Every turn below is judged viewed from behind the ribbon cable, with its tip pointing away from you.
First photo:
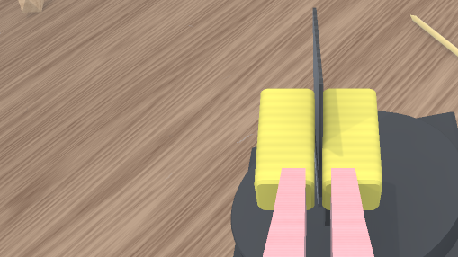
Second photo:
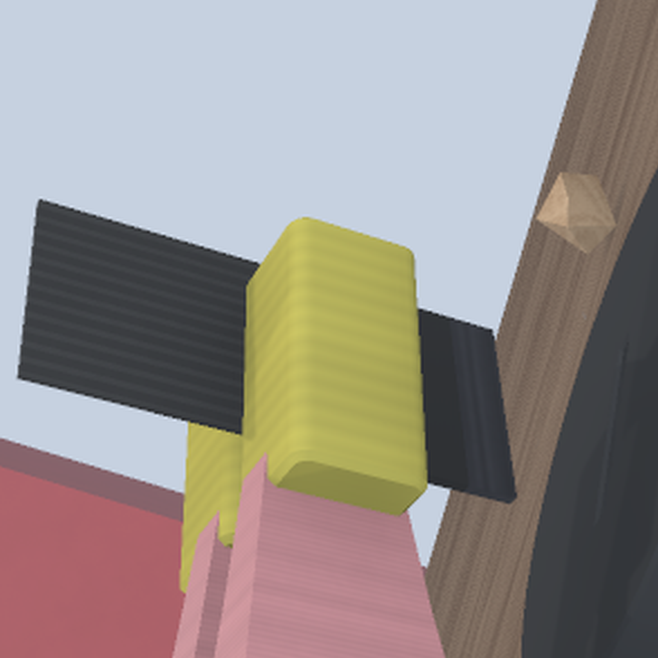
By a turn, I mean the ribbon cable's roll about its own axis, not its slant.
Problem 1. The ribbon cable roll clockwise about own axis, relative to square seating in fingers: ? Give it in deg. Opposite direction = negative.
-4
